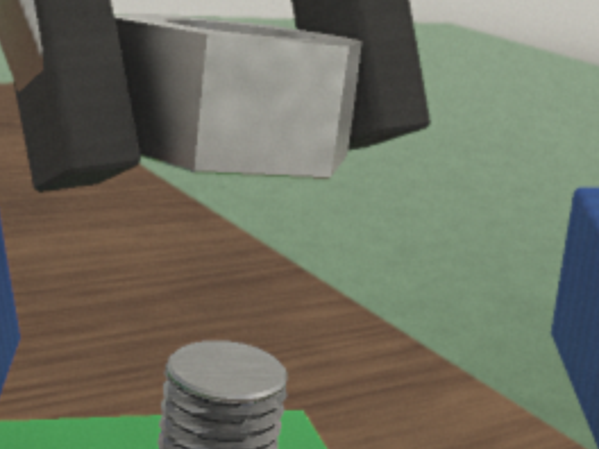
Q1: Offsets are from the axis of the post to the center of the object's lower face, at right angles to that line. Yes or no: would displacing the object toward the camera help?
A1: No
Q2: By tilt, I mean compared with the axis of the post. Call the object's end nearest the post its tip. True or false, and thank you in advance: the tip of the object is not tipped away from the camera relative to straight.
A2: True
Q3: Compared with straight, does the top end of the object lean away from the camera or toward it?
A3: away
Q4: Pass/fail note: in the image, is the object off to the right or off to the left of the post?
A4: Off to the left
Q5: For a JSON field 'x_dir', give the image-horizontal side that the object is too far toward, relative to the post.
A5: left
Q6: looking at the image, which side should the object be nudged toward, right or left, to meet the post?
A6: right
